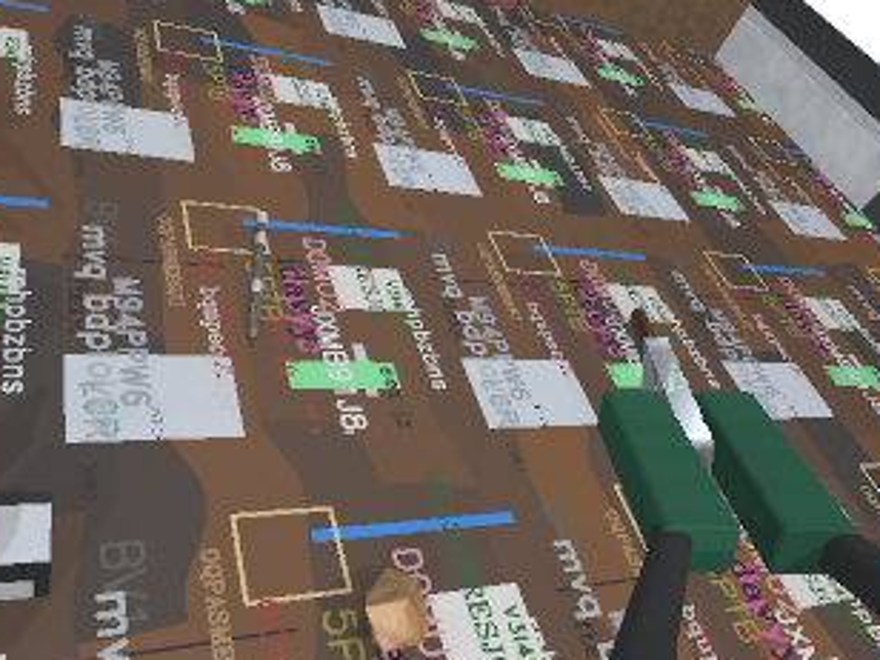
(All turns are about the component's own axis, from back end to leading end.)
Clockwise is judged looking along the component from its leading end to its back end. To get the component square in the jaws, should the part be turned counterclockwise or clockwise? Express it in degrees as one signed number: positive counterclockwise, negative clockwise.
8.8
